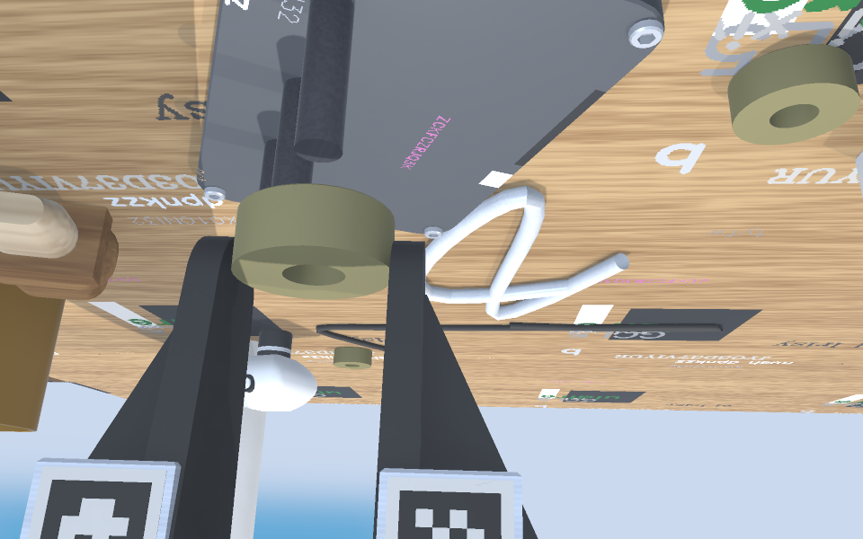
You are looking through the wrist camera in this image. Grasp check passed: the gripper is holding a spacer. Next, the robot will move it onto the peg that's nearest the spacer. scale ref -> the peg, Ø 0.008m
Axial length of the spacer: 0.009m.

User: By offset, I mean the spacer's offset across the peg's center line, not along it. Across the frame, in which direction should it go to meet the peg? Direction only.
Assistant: left
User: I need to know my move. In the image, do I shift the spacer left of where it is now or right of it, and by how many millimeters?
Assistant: Left of it, 0.9 mm
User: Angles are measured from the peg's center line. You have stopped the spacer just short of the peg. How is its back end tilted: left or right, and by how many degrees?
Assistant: Right, 2°
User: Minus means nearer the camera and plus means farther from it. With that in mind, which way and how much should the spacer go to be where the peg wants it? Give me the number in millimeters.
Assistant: +3.0 mm
